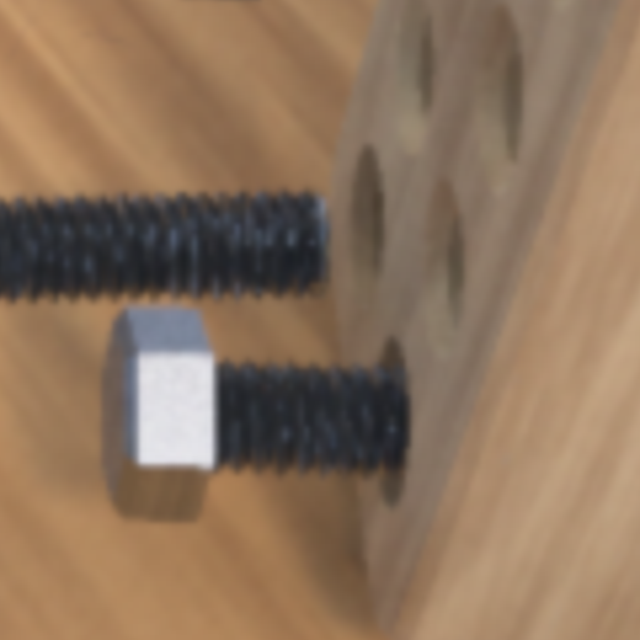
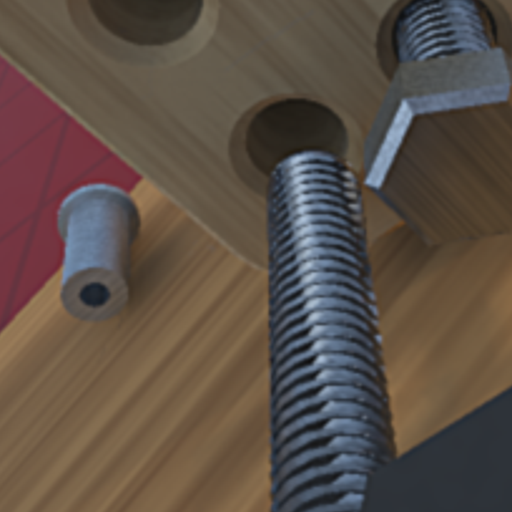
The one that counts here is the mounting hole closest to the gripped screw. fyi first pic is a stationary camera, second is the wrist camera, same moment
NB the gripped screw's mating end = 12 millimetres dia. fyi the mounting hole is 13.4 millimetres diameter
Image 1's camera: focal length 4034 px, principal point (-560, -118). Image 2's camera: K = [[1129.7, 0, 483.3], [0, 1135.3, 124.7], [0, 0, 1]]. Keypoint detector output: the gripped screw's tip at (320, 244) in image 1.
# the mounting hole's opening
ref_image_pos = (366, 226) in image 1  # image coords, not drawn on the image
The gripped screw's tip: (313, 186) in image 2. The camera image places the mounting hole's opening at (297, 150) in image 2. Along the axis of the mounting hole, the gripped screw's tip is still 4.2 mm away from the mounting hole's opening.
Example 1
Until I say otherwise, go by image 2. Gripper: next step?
Swing the gripped screw's tail end 3° left, pivoting on its tip. Shift the gripped screw 2 mm left and 3 mm closer to the camera. Then guide it straight in.
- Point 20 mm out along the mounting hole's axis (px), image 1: (175, 220)
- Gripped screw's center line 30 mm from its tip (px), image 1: (36, 249)
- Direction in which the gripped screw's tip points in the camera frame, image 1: [1.00, -0.02, 0.00]
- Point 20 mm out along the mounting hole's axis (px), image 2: (292, 247)
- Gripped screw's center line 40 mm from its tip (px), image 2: (330, 414)
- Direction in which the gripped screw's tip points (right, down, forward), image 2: [-0.17, -0.51, 0.85]
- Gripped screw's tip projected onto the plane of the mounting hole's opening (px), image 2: (314, 168)
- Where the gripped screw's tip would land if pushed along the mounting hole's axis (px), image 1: (360, 245)

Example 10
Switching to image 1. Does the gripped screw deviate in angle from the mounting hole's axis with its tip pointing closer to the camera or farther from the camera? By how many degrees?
Farther, 1°

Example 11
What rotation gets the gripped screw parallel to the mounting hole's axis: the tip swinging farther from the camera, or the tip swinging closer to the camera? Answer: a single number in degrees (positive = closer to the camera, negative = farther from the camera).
1

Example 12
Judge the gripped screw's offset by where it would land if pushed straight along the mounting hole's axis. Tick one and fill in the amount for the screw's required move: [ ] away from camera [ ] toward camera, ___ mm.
Toward camera, 3 mm

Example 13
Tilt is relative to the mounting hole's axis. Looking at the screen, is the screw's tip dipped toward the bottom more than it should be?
No

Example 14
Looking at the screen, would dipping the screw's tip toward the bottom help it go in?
Yes
